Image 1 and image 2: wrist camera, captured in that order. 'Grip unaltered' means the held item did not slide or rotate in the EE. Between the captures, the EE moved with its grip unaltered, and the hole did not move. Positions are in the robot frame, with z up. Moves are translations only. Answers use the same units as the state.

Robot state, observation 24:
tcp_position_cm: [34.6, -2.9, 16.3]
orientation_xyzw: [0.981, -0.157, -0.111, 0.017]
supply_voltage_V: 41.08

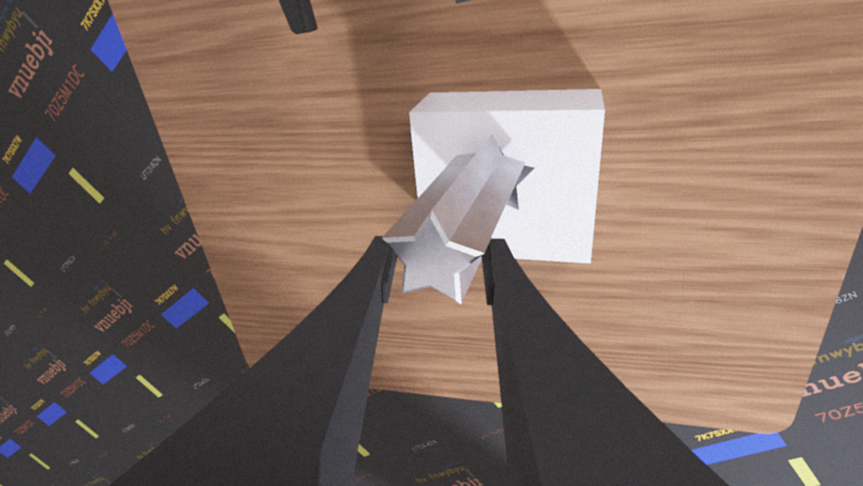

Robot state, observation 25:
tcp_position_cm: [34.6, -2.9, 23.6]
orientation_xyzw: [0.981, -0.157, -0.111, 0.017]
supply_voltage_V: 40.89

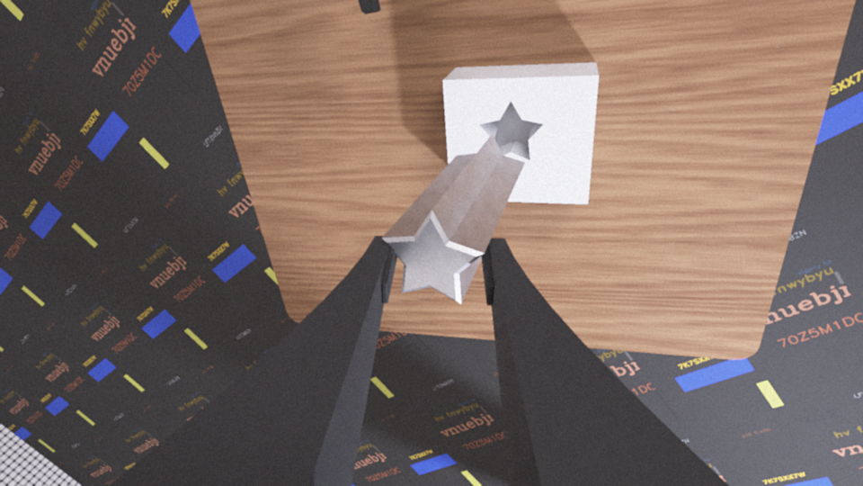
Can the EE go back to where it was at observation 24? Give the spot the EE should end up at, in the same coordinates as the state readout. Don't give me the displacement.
[34.6, -2.9, 16.3]
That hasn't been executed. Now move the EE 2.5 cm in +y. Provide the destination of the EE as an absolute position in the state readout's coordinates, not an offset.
[34.6, -0.4, 23.6]
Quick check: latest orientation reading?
[0.981, -0.157, -0.111, 0.017]
